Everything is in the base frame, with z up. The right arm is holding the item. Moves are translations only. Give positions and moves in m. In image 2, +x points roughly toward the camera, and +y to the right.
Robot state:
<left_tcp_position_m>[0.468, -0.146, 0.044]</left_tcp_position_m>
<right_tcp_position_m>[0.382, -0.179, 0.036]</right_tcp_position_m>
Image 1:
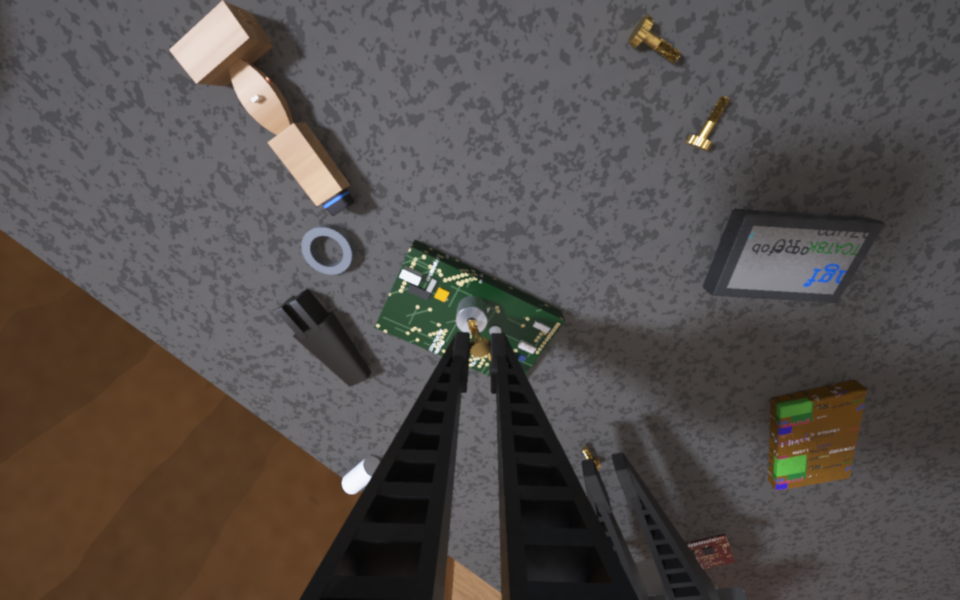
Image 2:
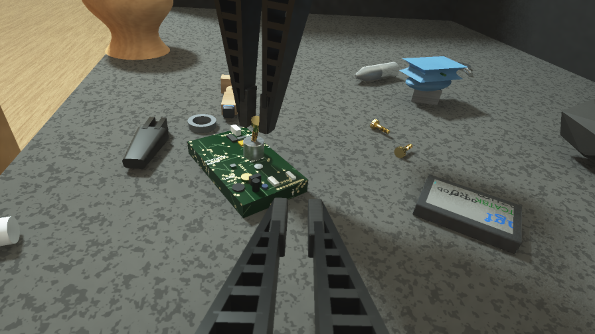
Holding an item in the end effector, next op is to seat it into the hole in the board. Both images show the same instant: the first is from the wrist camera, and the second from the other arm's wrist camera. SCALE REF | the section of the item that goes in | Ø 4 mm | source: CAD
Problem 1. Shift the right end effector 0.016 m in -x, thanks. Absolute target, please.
[0.366, -0.179, 0.036]
